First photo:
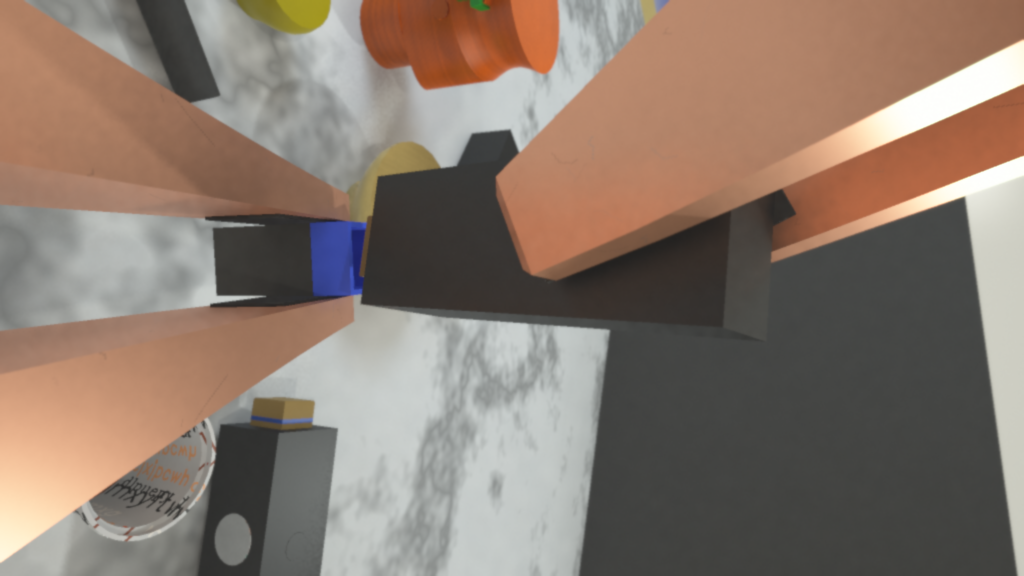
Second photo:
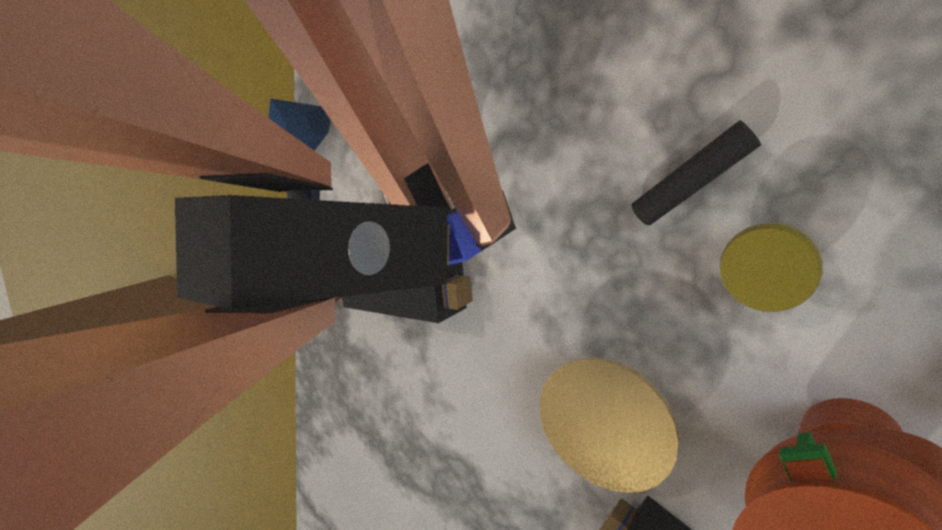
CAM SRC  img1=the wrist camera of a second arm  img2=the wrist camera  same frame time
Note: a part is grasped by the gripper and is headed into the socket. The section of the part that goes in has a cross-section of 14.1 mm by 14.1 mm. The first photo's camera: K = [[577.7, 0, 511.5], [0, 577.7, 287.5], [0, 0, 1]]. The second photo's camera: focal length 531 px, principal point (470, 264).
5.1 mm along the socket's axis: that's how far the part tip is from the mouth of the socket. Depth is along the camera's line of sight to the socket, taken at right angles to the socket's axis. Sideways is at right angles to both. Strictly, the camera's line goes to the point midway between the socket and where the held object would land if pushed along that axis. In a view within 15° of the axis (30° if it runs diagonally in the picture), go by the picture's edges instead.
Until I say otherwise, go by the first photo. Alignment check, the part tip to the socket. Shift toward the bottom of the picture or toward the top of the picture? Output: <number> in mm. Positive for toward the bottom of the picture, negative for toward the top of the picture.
1.3

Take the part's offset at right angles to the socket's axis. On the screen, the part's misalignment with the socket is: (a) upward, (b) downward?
(a) upward

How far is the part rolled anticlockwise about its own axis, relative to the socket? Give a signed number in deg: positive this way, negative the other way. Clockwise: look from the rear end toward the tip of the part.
-12.0

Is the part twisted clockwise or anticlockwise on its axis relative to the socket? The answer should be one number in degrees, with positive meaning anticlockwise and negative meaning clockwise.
-12.0

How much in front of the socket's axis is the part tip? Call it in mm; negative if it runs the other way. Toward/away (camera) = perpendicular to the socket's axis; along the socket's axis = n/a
1.2

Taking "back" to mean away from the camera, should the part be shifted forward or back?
back

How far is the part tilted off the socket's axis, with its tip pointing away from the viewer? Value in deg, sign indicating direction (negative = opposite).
18.5

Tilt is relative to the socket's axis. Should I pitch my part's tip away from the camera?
No.

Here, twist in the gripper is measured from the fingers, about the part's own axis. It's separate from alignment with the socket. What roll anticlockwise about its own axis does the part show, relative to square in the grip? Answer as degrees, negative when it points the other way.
-2.3

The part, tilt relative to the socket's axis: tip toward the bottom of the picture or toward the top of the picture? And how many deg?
0.6 deg up

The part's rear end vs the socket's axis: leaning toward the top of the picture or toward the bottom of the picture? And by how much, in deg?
0.6 deg down
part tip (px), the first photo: (385, 252)
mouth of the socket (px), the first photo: (369, 258)
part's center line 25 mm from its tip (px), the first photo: (464, 250)
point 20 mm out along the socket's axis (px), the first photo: (444, 256)
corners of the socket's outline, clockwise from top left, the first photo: (351, 226), (383, 229), (385, 286), (353, 289)
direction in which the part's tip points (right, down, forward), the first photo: [-0.81, -0.03, 0.59]
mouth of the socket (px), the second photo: (441, 243)
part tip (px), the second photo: (435, 244)
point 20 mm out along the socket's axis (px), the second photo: (408, 262)
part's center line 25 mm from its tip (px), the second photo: (383, 245)
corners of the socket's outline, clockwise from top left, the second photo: (420, 229), (449, 221), (463, 258), (433, 264)
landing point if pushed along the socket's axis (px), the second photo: (443, 239)
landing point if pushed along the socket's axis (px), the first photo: (366, 252)
